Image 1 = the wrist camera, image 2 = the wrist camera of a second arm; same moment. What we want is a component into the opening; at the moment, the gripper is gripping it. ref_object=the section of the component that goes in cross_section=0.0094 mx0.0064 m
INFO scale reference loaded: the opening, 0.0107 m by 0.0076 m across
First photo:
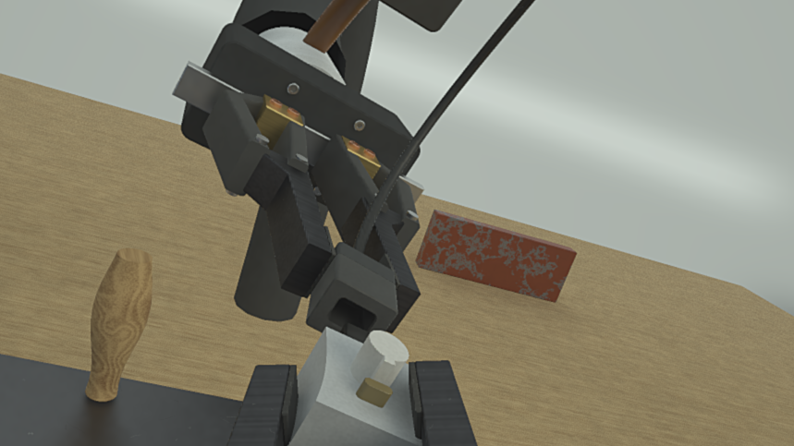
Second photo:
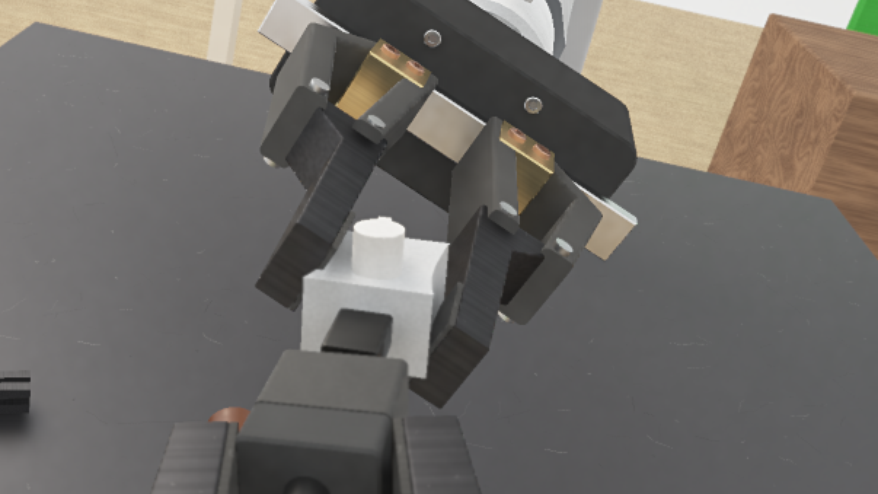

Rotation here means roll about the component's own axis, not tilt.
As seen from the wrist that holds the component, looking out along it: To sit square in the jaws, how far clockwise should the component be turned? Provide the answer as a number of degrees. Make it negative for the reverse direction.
-29

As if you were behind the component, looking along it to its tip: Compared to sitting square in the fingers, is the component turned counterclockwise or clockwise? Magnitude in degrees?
29° clockwise

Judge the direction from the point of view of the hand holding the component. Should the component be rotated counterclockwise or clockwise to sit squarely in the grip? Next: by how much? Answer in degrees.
29° counterclockwise

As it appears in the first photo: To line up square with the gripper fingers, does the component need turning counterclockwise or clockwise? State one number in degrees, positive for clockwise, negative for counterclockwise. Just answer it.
-29
